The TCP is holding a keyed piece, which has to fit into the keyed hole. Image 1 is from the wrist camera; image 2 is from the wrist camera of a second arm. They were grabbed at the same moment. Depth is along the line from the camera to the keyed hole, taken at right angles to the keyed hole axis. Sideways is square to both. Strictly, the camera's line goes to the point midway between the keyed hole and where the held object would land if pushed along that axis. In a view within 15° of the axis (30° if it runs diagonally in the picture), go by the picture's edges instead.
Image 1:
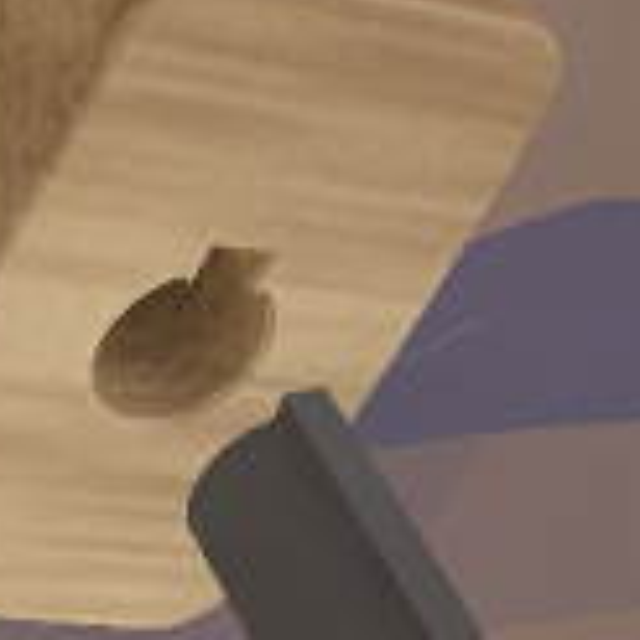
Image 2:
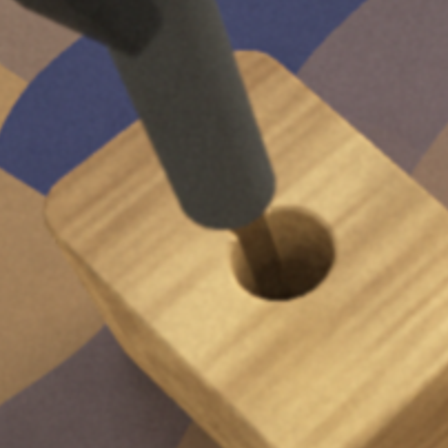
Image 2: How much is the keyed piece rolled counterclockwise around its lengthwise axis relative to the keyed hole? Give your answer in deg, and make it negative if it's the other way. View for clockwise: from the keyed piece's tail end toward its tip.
17.3
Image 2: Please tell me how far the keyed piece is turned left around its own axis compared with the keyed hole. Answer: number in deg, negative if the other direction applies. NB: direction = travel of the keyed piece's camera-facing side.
-17.3
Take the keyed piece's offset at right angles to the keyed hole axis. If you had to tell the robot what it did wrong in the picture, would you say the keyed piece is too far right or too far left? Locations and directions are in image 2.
I'd say it's too far left.
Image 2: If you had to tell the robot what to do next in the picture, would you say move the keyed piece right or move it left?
I'd say move it right.
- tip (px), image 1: [267, 476]
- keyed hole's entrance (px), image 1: [182, 351]
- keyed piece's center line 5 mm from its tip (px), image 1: [308, 544]
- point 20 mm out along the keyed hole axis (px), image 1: [334, 611]
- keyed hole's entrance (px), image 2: [281, 253]
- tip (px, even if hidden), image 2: [227, 190]
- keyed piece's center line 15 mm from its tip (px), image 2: [192, 101]
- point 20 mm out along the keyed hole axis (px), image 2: [243, 149]
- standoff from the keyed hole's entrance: 12.7 mm
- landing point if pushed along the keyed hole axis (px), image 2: [253, 253]
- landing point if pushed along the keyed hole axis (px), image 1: [172, 317]
